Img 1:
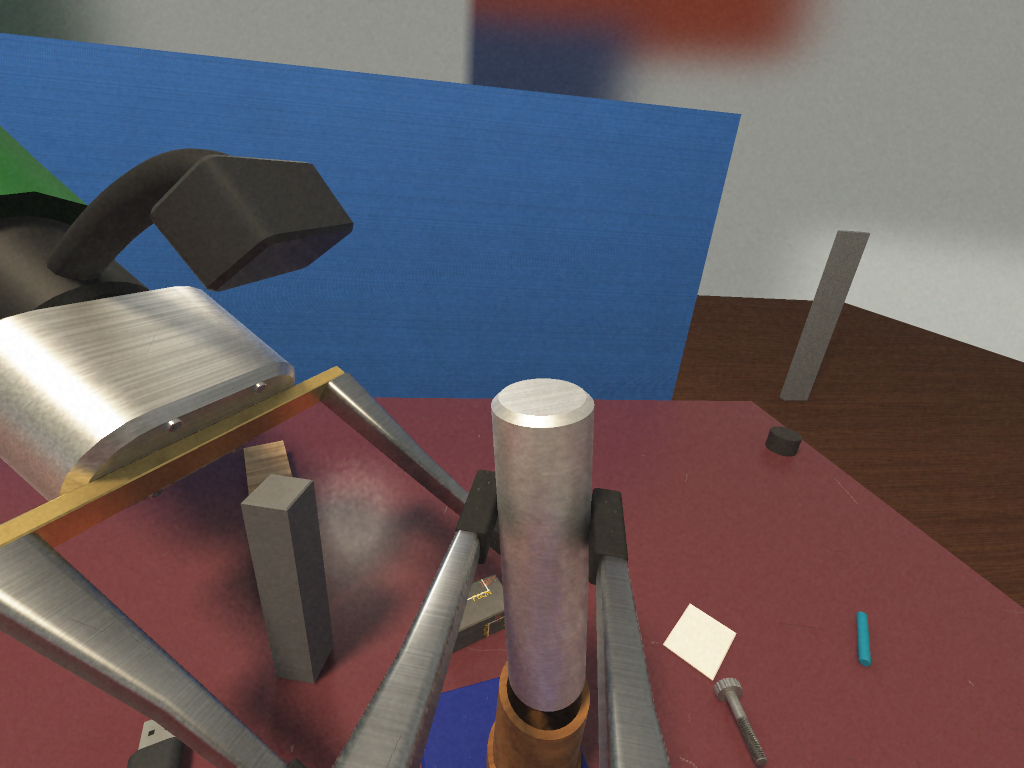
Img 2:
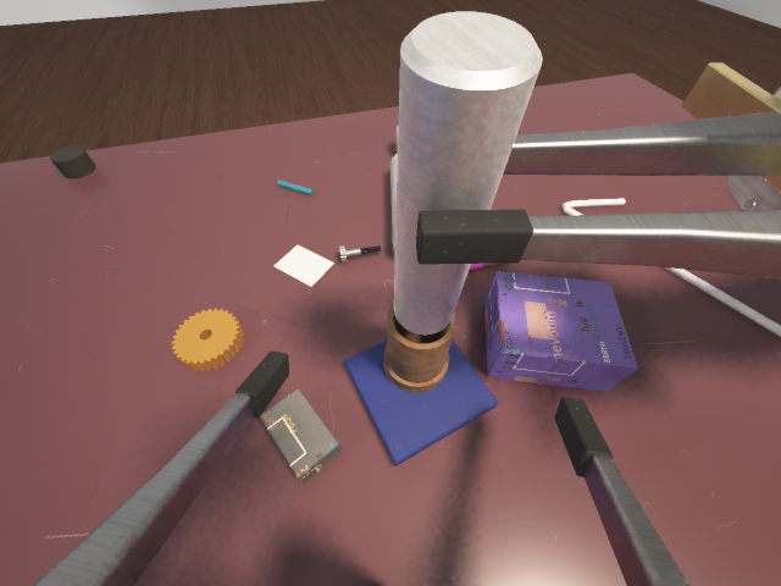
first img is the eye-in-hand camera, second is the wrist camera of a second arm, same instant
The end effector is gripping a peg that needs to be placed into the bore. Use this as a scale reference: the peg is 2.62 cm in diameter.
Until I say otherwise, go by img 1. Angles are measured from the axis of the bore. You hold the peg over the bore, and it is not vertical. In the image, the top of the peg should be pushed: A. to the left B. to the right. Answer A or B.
B
